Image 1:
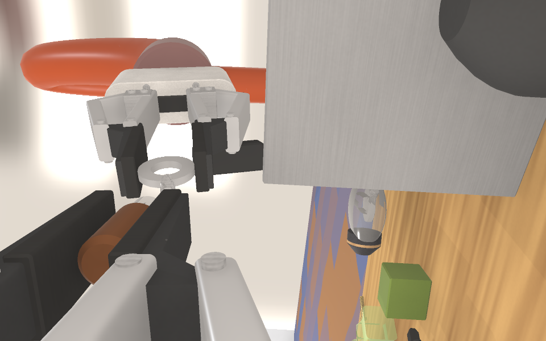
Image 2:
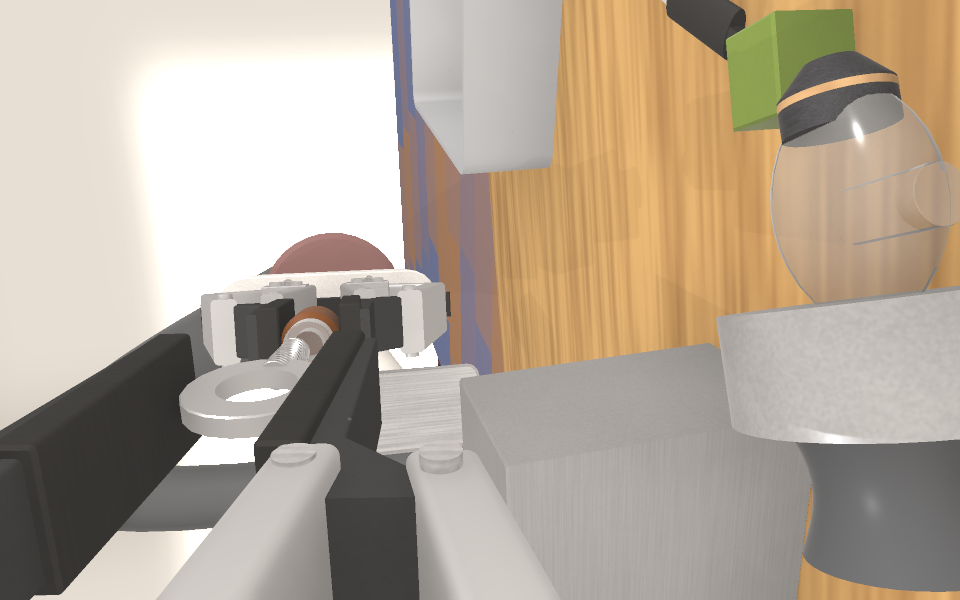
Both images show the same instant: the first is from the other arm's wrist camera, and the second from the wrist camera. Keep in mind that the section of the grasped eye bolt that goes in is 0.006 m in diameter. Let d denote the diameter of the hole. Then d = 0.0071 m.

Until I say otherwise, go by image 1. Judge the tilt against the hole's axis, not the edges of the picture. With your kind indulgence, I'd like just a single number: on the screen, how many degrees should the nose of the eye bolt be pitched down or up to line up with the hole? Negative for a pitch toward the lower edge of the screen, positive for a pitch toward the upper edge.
+12.6°
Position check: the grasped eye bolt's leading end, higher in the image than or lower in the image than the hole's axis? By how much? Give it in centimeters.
Lower, 0.24 cm
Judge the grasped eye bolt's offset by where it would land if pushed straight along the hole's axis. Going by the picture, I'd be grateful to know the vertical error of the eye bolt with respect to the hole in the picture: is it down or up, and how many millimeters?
Down, 2.4 mm
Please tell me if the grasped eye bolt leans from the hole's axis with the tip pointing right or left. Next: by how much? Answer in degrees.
Right, 13.5°
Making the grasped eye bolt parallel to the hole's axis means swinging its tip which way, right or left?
Left
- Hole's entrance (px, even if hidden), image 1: (148, 212)
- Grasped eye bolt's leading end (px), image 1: (168, 194)
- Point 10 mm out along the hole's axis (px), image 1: (156, 202)
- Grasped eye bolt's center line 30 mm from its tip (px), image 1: (166, 162)
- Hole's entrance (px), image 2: (307, 345)
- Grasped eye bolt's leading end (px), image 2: (296, 350)
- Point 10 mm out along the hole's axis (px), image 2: (304, 351)
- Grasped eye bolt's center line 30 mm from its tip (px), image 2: (237, 418)
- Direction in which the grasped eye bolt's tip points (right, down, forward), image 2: [0.05, -0.29, 0.96]
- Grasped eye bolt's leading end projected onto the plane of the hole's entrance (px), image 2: (306, 336)
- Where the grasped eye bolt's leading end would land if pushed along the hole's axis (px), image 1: (148, 219)
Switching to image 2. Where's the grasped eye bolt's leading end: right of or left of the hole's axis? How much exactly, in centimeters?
Left, 0.03 cm
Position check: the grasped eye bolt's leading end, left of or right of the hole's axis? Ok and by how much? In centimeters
Left, 0.03 cm
